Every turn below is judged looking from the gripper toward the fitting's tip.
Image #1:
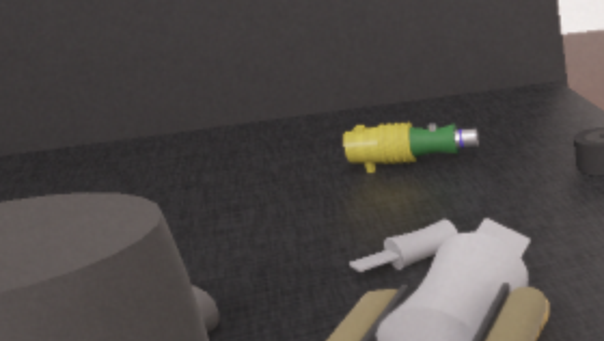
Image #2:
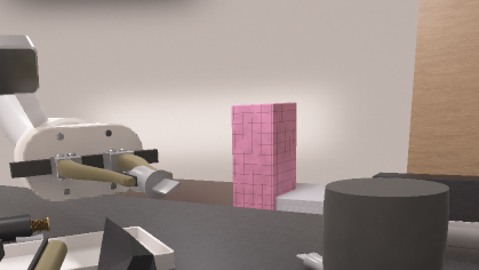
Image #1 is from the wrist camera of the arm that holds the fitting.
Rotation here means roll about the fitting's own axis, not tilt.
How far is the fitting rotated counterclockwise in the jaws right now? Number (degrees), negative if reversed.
-30.1

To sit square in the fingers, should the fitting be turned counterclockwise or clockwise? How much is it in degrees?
Counterclockwise, 30.1 degrees
